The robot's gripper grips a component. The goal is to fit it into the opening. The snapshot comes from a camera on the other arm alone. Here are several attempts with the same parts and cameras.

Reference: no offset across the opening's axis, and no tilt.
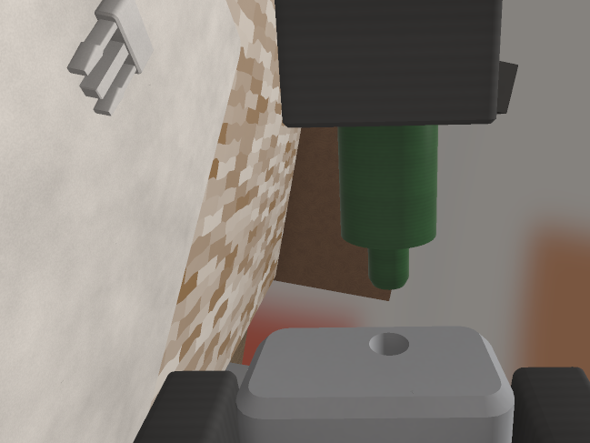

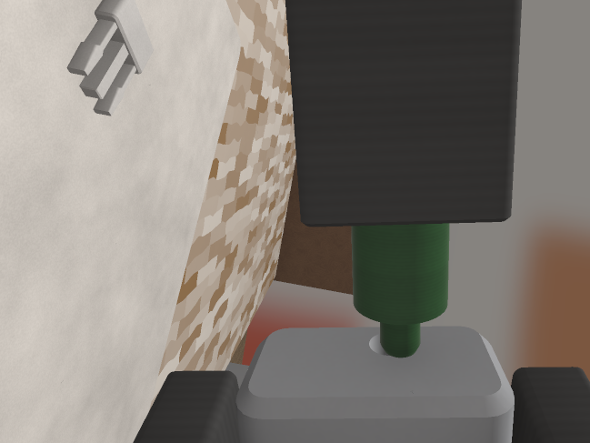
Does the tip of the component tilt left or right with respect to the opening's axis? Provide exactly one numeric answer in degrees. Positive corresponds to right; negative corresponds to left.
0
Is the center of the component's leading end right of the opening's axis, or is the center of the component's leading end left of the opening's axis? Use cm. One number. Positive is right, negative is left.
0.2
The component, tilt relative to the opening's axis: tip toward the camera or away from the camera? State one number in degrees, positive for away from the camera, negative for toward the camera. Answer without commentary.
0
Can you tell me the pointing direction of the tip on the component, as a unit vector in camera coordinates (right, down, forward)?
[0.02, 0.97, 0.23]
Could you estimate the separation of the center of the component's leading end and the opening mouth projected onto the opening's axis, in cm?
0.0

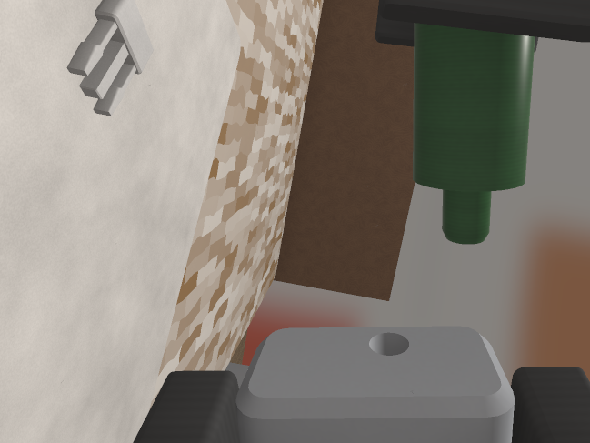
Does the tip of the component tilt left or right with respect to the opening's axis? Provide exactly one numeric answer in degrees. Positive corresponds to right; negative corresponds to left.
0
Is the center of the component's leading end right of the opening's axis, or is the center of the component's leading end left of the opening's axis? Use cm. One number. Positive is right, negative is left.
1.1
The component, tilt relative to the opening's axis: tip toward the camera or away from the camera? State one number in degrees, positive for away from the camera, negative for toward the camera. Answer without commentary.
0
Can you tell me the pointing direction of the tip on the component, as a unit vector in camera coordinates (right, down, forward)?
[0.02, 0.97, 0.24]
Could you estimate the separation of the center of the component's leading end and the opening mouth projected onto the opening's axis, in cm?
2.0

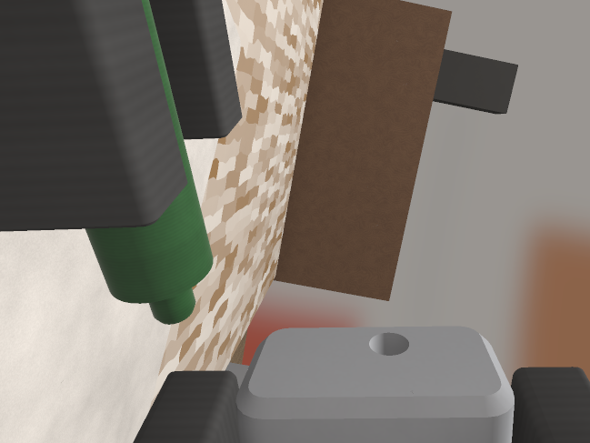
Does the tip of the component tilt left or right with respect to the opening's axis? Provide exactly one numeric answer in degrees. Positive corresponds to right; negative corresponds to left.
4
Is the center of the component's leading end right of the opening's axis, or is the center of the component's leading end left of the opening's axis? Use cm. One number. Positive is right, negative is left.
-3.3
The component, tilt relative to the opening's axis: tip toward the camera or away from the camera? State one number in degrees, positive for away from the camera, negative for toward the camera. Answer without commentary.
13
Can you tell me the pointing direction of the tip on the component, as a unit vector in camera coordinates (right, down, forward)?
[0.04, 0.89, 0.46]
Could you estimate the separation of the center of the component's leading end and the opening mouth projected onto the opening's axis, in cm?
0.7

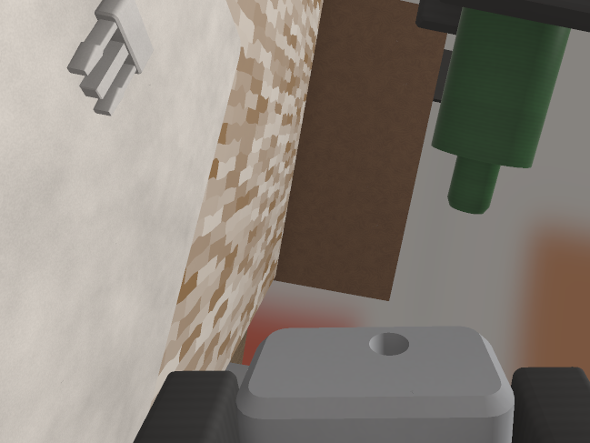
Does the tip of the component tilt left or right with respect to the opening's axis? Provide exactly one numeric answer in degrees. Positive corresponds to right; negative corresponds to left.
-12
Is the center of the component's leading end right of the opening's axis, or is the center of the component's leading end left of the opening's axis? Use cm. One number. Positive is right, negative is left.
1.2
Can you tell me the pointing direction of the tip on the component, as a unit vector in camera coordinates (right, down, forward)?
[-0.18, 0.95, 0.25]
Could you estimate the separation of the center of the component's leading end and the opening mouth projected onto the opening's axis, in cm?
2.3
